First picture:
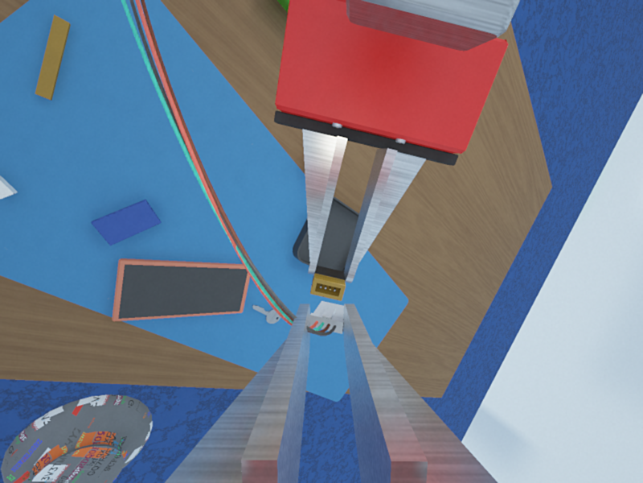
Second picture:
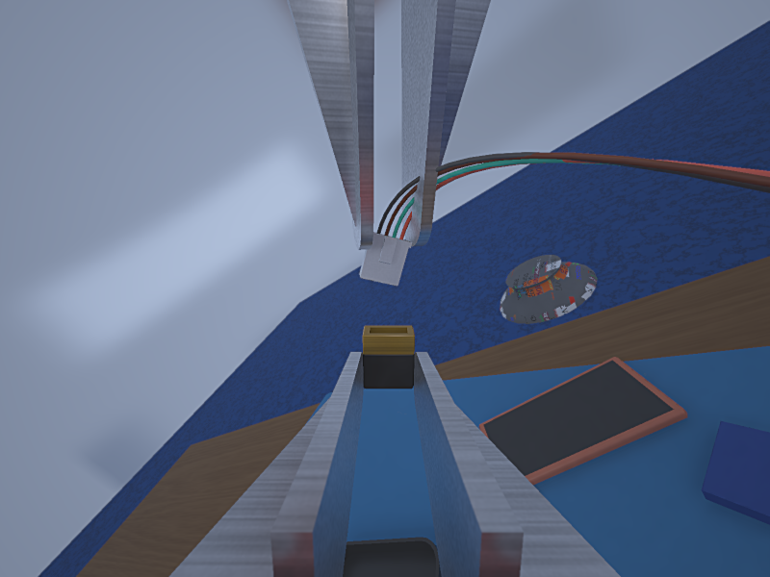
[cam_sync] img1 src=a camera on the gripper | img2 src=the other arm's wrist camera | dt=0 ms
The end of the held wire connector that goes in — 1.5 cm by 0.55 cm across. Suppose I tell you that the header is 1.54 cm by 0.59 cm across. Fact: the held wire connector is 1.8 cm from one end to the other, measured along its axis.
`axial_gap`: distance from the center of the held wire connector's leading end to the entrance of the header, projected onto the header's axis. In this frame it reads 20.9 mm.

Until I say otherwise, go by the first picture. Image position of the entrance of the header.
[327, 289]
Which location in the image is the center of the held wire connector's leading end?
[334, 308]
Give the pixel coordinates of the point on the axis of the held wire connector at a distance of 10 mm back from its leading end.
[329, 316]
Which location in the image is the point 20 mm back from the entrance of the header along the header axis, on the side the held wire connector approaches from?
[327, 305]
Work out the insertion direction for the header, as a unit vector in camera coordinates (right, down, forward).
[0.04, -0.25, 0.97]
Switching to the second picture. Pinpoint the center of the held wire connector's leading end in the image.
[378, 280]
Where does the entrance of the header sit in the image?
[388, 330]
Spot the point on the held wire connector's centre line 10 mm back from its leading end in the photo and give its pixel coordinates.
[384, 255]
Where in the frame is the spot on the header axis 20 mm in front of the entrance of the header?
[388, 282]
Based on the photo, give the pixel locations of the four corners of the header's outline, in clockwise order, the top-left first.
[370, 327], [406, 327], [407, 333], [369, 333]
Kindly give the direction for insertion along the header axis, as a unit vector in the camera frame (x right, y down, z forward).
[0.00, 0.97, 0.26]
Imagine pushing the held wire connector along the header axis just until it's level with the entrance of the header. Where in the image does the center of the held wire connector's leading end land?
[378, 330]
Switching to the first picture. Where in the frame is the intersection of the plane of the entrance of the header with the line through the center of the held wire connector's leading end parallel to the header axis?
[334, 291]
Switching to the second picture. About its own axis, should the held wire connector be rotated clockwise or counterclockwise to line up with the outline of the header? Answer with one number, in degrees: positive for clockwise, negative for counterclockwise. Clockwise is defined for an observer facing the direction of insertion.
8
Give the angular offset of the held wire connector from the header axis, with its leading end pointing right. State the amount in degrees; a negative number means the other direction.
-15
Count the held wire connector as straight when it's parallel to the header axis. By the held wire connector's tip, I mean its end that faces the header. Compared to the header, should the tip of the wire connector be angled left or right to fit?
Right.
